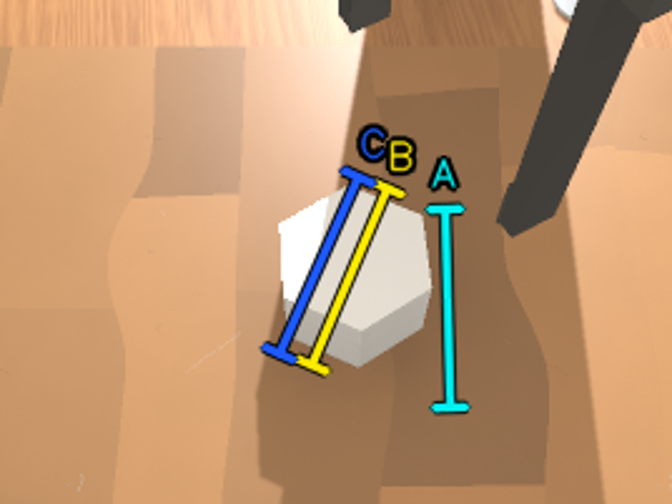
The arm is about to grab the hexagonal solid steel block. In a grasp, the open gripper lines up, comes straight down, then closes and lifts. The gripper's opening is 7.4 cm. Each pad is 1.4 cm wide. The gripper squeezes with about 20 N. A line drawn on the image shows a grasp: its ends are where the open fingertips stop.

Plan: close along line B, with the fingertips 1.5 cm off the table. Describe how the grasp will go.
It's held firmly, and lifts cleanly.
